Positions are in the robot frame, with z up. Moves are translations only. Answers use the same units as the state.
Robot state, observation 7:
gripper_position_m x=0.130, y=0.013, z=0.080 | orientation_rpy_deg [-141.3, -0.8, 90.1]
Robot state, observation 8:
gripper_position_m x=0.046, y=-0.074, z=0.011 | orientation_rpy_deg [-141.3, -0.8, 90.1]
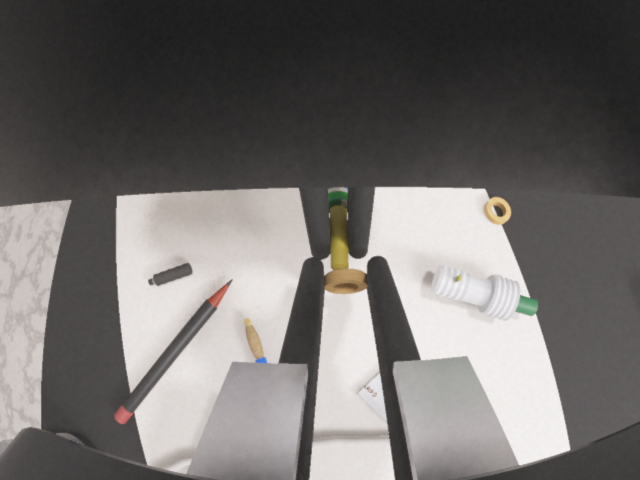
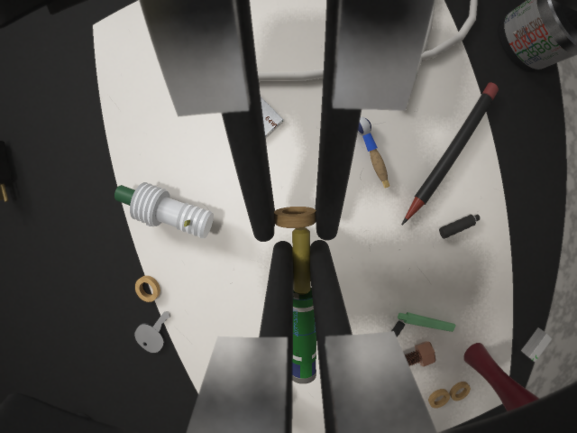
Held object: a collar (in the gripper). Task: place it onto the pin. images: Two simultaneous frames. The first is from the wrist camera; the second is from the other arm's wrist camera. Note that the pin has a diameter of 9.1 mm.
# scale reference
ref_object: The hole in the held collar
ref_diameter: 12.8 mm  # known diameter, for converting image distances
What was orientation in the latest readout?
[-141.3, -0.8, 90.1]
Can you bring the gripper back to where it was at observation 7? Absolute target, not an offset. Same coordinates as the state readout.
x=0.130, y=0.013, z=0.080
